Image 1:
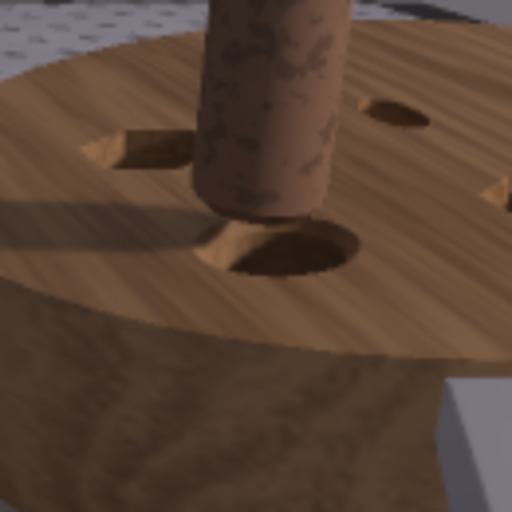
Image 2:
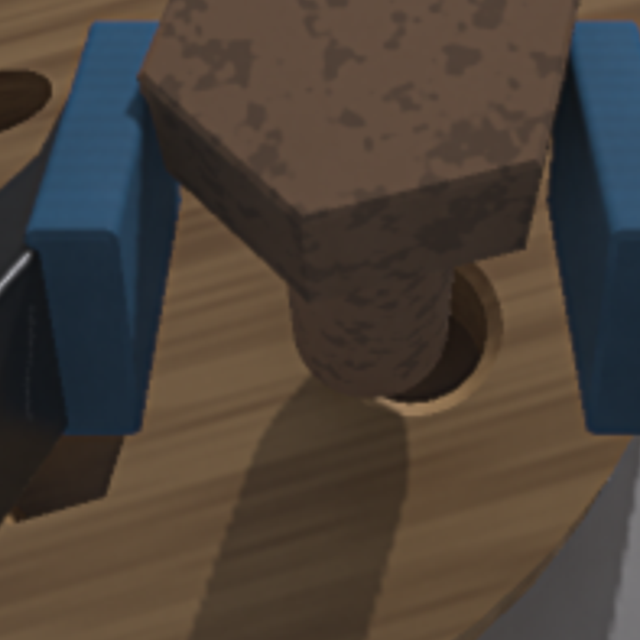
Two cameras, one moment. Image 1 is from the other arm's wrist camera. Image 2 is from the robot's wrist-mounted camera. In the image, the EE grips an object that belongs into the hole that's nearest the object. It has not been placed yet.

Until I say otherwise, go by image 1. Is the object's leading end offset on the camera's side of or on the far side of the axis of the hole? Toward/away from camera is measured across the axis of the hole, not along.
Far side
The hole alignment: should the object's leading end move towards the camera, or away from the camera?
Towards
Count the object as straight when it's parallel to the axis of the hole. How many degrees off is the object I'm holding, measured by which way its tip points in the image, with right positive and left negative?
-7°
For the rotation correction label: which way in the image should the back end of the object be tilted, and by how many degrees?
Left, 7°
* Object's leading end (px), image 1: (256, 205)
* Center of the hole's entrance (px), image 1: (277, 244)
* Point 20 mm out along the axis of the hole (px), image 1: (275, 83)
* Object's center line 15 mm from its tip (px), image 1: (270, 88)
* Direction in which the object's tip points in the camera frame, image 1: [-0.07, 0.84, 0.54]
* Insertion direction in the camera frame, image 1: [0.06, 0.85, 0.52]
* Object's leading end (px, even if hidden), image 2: (370, 331)
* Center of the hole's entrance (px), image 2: (411, 324)
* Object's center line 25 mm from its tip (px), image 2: (368, 226)
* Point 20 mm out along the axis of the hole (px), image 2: (407, 267)
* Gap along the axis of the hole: 3.5 mm
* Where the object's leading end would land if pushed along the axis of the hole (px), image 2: (371, 340)
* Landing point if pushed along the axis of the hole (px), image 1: (256, 232)
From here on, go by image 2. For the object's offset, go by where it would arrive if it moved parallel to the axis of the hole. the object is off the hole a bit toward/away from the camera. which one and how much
toward, 1.3 mm
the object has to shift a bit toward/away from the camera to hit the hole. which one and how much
away, 1.3 mm
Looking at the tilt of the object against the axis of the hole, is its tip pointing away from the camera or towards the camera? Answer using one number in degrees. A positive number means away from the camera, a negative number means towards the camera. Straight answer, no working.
-7
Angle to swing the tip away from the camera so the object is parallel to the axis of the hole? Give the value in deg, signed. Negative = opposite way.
7
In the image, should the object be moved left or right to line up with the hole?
Right
